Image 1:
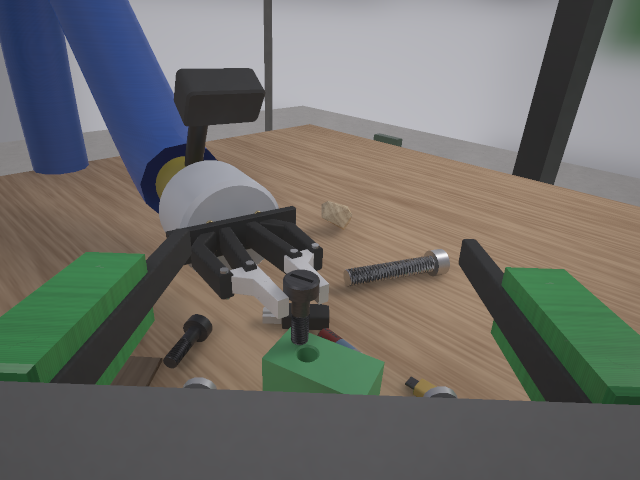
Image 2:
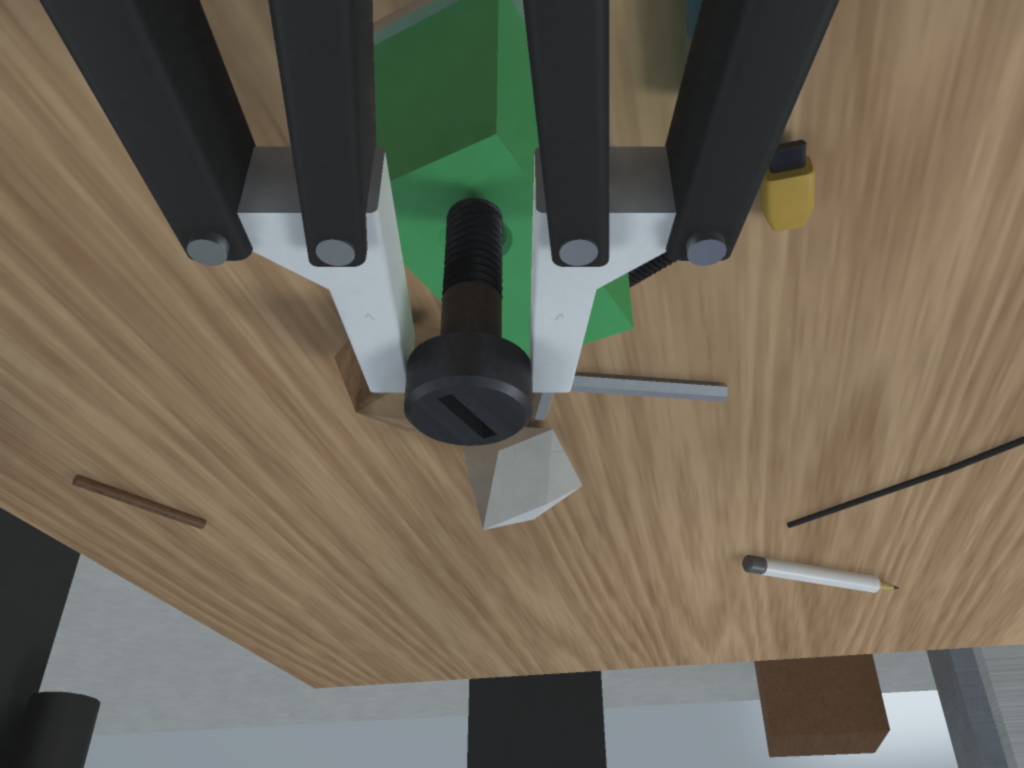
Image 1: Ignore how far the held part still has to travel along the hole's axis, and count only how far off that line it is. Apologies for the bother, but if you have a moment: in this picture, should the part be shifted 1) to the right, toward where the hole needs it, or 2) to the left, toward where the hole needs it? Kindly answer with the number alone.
1
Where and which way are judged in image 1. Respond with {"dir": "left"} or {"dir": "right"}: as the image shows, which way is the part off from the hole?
{"dir": "left"}
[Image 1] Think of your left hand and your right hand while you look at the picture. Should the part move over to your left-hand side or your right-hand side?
It should move over to the right-hand side.
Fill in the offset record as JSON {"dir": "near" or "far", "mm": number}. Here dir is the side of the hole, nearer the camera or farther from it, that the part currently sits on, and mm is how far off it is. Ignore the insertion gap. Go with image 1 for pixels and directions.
{"dir": "far", "mm": 7.4}
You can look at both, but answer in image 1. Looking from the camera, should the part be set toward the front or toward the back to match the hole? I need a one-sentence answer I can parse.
It should be set toward the front.
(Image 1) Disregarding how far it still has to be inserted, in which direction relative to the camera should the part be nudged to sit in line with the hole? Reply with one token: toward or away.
toward
